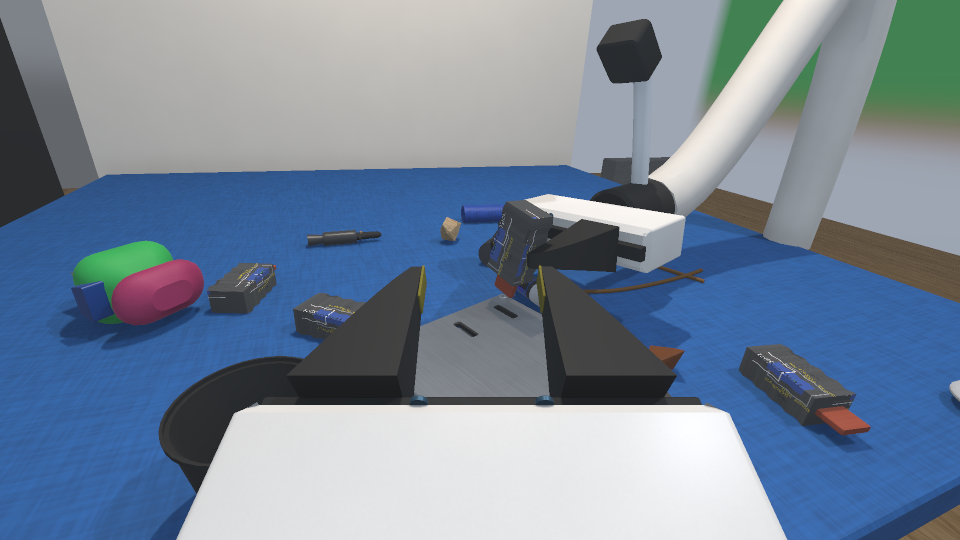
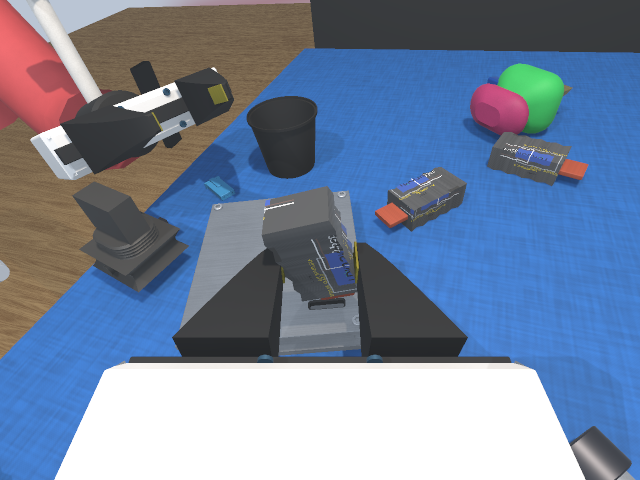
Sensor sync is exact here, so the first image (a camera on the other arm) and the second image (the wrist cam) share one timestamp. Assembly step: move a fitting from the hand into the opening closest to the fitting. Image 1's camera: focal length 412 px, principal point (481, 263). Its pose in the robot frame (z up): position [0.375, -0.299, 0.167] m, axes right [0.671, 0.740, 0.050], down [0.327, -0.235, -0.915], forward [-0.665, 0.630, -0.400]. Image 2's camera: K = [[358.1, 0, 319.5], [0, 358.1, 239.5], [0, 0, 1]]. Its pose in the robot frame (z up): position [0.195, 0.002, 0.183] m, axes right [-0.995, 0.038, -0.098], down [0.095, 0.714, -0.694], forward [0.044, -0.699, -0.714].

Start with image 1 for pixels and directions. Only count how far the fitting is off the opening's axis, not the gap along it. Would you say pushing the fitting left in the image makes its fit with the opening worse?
Yes

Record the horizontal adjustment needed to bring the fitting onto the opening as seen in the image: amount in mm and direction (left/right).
2.5 mm right

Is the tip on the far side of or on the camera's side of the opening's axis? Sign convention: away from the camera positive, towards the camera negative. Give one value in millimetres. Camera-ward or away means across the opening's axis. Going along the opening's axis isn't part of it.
7.0

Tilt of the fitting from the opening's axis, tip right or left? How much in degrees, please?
left, 11°

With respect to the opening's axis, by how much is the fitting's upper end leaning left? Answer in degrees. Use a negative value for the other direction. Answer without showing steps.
-11

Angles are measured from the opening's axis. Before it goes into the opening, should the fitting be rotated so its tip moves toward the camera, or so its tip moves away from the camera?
It should be rotated so its tip moves toward the camera.

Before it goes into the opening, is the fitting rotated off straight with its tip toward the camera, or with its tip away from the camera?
It's rotated with its tip away from the camera.
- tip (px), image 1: (503, 291)
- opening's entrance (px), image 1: (505, 311)
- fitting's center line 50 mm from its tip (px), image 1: (523, 229)
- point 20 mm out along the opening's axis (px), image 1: (507, 286)
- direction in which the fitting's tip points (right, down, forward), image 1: [-0.23, 0.85, 0.47]
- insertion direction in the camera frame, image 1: [-0.05, 0.92, 0.40]
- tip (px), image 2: (337, 294)
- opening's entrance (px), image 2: (326, 303)
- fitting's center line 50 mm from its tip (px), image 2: (307, 233)
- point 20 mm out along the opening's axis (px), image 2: (323, 281)
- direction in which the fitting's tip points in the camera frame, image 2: [0.29, 0.61, 0.74]
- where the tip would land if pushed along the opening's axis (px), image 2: (339, 308)
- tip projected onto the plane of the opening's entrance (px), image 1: (502, 306)

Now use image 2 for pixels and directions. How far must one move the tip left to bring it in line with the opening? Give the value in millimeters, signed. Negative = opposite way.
6.4

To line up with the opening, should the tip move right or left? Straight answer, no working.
left
